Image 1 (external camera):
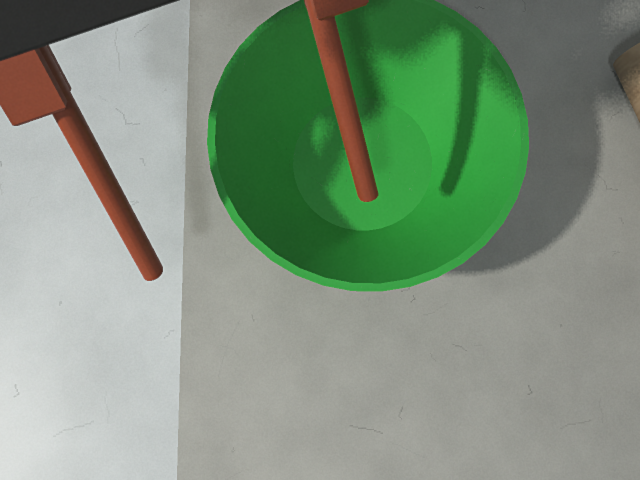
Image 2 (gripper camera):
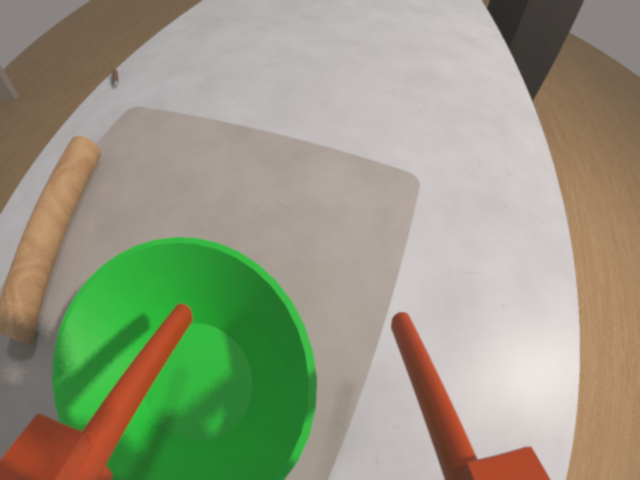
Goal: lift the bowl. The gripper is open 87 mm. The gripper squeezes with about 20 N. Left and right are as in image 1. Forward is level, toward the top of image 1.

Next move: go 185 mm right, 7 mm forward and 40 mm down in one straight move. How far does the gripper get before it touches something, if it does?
About 45 mm
